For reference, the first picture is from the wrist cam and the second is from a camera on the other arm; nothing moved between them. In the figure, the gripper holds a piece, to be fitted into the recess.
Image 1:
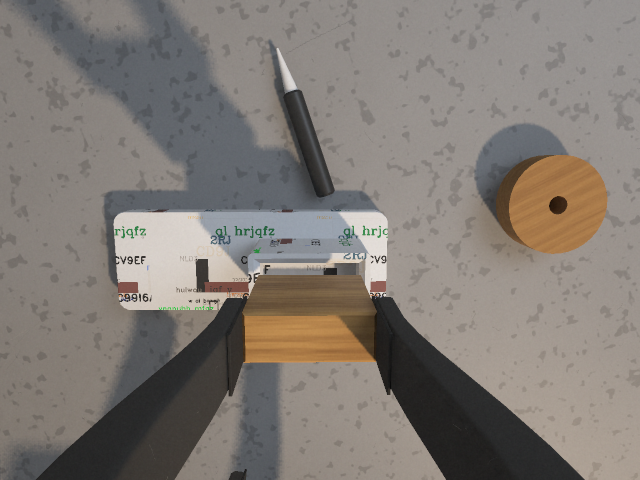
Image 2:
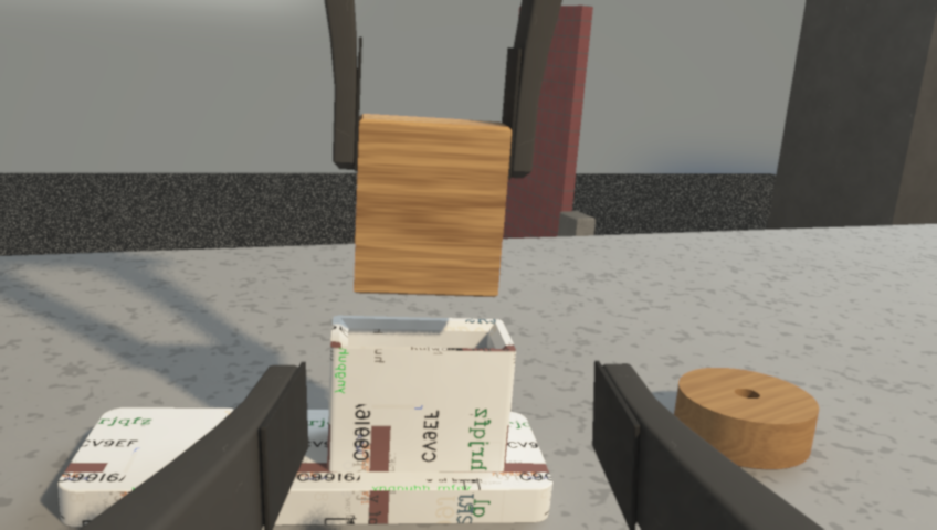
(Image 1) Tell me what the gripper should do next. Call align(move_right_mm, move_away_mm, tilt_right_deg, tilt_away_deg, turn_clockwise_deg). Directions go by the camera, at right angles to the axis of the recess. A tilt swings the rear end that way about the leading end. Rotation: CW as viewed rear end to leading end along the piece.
align(0.0, 0.0, 0, 0, 0)
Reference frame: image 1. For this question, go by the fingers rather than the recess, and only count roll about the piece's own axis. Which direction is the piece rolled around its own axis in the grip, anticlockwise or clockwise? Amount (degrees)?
0°
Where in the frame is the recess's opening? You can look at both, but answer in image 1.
(309, 284)
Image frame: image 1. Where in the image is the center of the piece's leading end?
(309, 293)
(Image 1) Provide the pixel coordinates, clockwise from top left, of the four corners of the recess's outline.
(259, 264), (359, 263), (359, 304), (260, 305)
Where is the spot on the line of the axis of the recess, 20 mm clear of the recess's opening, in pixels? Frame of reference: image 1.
(309, 301)
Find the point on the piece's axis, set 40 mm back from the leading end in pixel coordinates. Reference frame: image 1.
(309, 338)
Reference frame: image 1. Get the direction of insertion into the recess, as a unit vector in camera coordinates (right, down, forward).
[-0.02, -0.17, 0.99]
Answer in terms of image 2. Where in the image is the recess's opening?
(421, 332)
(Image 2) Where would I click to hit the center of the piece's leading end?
(424, 287)
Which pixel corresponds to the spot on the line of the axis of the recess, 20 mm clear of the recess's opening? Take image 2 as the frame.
(426, 254)
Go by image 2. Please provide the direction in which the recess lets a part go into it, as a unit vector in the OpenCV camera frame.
[-0.07, 0.96, 0.26]
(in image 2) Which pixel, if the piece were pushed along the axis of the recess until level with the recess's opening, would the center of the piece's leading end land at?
(421, 332)
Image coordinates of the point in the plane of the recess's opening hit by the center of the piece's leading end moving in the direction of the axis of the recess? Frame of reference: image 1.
(309, 284)
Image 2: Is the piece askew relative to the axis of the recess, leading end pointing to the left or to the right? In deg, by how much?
0°
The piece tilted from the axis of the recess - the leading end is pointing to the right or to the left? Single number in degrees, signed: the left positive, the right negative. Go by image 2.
0
